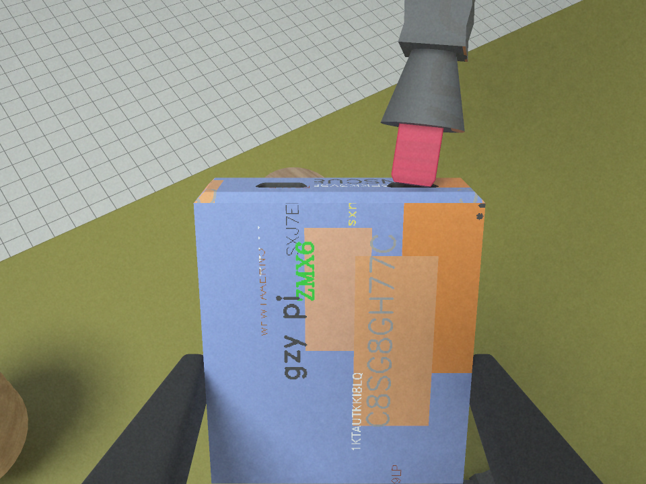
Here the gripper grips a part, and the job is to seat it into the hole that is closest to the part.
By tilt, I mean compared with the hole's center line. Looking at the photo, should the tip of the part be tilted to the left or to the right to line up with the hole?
To the right.

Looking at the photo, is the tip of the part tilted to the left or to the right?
To the left.

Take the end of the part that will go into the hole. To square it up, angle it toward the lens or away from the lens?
Away from the lens

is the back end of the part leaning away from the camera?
yes

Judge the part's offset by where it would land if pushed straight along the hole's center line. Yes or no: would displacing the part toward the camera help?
No
